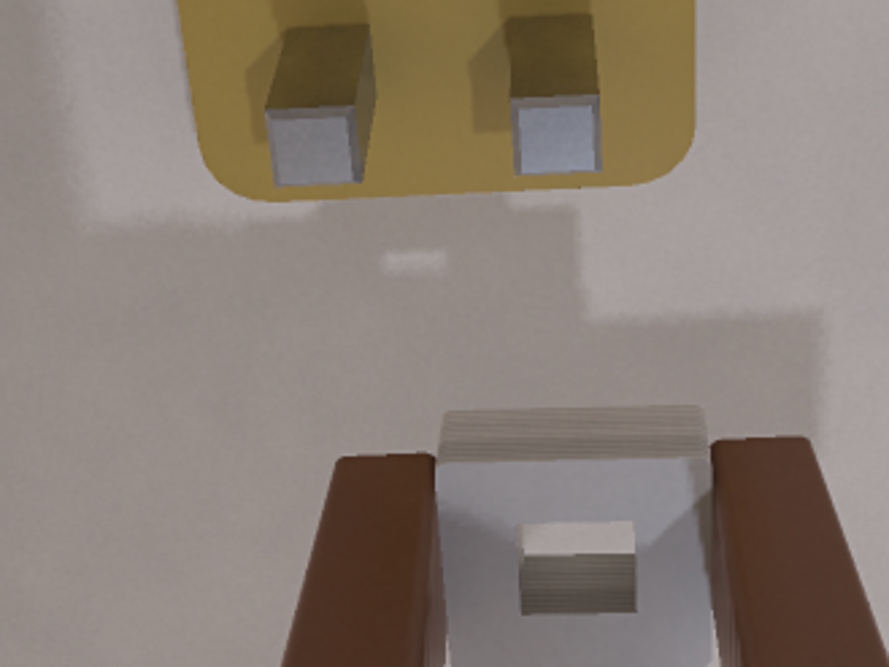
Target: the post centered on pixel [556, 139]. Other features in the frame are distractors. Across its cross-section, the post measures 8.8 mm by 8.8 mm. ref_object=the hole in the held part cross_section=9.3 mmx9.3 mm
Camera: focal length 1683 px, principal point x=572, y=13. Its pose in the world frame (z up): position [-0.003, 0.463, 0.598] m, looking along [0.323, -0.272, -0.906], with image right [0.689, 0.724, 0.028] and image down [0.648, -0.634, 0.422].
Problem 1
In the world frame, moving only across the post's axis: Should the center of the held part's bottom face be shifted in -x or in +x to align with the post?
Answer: -x

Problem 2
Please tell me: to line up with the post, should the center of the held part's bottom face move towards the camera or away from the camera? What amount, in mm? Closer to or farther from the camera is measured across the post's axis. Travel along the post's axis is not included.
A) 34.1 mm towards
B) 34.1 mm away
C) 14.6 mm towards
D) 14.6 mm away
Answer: C

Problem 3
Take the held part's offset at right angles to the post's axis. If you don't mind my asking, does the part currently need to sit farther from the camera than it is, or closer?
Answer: closer

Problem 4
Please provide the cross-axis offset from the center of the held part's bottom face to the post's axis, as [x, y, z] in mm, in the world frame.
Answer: [-11.2, 9.4, 0.0]

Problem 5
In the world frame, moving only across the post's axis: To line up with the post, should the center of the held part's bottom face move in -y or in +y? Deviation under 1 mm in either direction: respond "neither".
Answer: +y

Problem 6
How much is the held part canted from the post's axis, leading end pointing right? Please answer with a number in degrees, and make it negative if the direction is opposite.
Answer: 2

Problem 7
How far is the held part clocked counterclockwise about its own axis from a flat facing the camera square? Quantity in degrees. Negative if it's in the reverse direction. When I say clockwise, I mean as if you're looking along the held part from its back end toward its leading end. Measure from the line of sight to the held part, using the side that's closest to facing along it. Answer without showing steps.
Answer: 2

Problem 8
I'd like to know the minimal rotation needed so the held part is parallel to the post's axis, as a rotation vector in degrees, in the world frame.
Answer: [-1, 2, 0]

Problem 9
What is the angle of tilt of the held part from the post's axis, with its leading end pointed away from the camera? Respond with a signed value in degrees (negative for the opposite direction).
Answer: 1
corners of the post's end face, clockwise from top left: x=518, y=109, x=592, y=105, x=594, y=169, x=522, y=173
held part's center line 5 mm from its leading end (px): x=577, y=552
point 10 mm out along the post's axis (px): x=558, y=192
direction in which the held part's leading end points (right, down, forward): [0.01, -0.41, 0.91]
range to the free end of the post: 16.7 cm
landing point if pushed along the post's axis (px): x=566, y=263
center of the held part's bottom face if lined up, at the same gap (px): x=565, y=366
